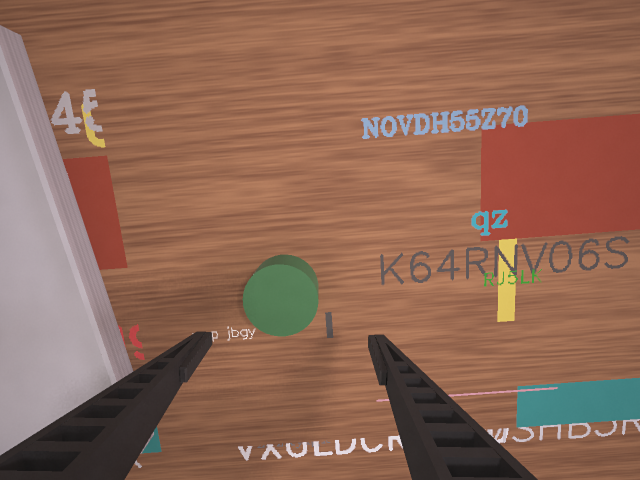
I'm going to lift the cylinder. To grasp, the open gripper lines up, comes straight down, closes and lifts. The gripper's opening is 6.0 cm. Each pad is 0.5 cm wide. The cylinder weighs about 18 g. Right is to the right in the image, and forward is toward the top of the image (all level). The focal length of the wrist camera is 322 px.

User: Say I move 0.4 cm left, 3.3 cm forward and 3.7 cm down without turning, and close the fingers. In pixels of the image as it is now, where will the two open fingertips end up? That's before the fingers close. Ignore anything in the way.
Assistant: [225, 237] and [350, 240]

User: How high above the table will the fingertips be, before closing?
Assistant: 1.0 cm

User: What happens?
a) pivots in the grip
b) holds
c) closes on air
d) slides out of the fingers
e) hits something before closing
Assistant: c
